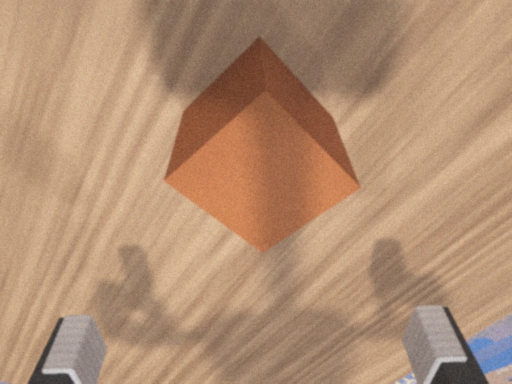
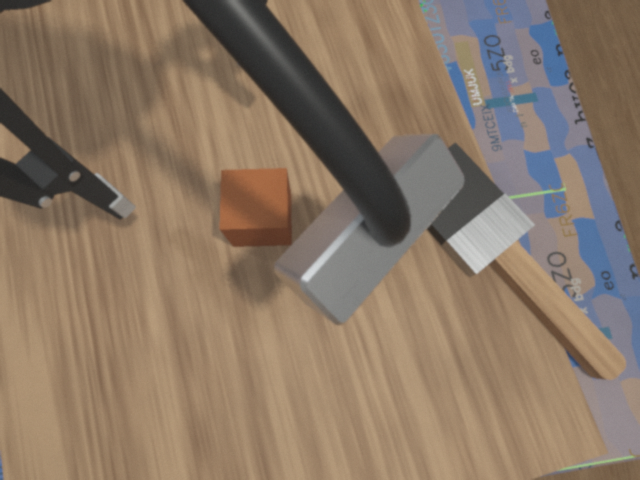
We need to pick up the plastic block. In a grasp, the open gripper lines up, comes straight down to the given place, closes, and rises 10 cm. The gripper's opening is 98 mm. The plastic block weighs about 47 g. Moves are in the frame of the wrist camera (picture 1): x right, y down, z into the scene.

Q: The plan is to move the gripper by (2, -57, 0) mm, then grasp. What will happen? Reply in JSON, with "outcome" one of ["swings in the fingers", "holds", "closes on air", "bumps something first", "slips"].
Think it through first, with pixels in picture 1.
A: Open fingertips: (106, 153) and (412, 146)
Their height above the table: 15 mm
Way in: clear.
The fingers overlap it by 26 mm from their tips.
Width at the pads: 50 mm
Once gripped, the pads press on it head-on.
Weight: about 47 g
Center of mass: (261, 144), 5 mm horizontally from the middle of where it's gripped
The pads can hold that.
Answer: {"outcome": "holds"}
